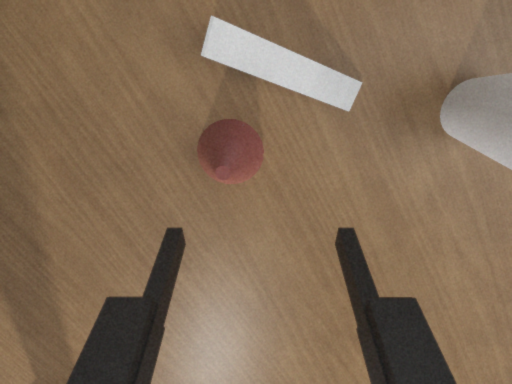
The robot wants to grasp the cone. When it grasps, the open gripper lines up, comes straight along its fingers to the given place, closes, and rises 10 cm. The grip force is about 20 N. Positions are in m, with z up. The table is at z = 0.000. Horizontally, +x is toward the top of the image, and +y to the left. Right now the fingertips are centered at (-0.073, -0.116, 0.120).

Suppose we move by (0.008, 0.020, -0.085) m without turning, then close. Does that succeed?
Yes.
